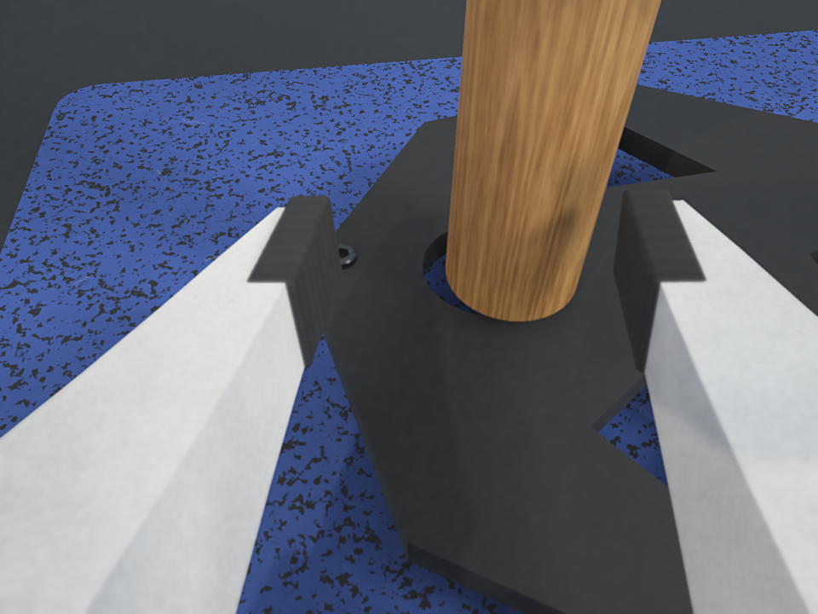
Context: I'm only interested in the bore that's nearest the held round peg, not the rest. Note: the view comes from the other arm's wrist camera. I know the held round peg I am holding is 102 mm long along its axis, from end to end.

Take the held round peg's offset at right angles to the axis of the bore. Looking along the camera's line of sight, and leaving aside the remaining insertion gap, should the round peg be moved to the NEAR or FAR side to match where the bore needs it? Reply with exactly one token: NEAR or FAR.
FAR
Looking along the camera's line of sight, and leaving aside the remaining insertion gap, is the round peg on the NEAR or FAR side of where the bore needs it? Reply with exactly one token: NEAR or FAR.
NEAR
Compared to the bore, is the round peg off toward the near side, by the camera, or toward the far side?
Toward the near side, 4.2 mm.
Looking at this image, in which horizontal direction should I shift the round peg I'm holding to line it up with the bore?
To the left.
